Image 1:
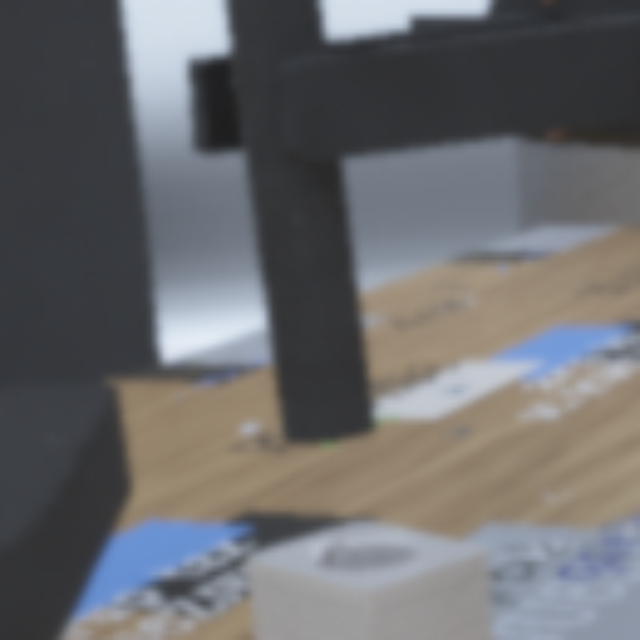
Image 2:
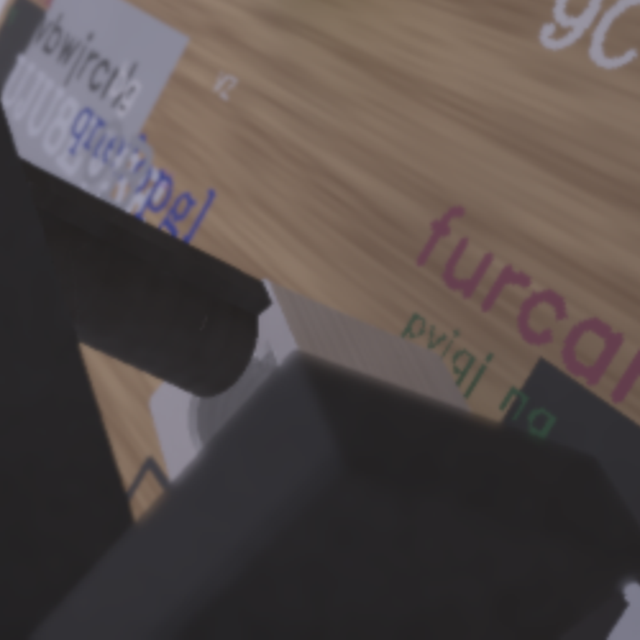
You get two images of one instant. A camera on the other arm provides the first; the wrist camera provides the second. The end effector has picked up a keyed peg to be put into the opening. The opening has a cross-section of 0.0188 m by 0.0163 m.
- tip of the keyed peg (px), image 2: (216, 340)
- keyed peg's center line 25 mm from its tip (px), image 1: (310, 286)
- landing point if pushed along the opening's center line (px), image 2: (308, 378)
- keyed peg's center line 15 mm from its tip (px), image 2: (130, 299)
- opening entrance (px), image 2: (227, 403)
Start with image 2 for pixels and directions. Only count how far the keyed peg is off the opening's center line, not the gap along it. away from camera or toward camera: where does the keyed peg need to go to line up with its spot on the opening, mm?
away from camera, 15 mm
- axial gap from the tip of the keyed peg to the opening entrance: 16 mm
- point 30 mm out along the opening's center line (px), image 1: (350, 369)
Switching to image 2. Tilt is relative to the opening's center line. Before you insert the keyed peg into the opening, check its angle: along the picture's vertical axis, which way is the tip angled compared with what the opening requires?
Down
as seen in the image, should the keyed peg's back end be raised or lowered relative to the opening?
it should be lowered.
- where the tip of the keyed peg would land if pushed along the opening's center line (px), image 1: (338, 528)
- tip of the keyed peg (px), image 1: (330, 434)
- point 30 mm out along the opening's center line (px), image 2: (60, 339)
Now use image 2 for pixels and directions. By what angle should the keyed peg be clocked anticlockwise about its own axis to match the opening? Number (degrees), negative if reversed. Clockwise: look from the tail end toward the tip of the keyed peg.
0.0
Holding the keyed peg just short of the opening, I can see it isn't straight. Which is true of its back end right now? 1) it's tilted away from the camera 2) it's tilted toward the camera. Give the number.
2
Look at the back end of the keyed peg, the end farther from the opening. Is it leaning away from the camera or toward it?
Toward it
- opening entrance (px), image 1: (365, 553)
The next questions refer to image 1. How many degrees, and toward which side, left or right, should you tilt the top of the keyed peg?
2.4 degrees, right
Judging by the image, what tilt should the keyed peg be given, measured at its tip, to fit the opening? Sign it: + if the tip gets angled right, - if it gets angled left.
-2.4°
